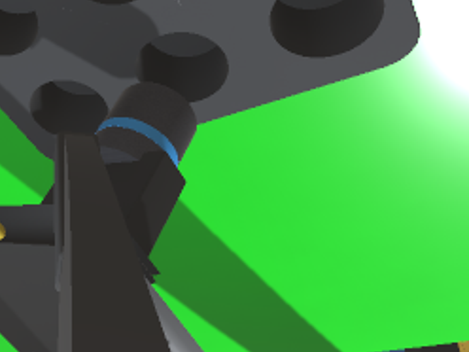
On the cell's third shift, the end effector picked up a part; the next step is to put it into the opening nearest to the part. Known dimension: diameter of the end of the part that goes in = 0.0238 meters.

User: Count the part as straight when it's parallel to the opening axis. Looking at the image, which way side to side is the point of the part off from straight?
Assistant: Right
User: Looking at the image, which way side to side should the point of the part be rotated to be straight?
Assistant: Left
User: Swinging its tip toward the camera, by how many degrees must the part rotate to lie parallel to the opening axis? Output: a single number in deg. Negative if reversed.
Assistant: -4
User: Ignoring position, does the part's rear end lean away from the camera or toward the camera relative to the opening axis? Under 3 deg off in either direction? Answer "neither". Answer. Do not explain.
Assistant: Away
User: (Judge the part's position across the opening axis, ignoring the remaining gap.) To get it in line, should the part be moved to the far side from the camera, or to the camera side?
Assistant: To the camera side, 3.7 mm.
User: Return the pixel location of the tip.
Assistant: [158, 112]
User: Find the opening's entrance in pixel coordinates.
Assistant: [180, 69]
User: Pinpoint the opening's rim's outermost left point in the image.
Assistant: [135, 66]
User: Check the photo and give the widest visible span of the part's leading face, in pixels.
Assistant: 79
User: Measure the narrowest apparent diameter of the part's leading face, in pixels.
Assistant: 51
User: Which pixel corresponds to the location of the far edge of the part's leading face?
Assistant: [156, 138]
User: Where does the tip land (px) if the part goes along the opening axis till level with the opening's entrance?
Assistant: [162, 77]
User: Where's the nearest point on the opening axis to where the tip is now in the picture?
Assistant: [177, 104]
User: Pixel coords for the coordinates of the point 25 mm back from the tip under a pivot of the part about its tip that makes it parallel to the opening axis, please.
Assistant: [150, 178]
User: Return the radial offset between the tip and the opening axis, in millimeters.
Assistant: 6.3
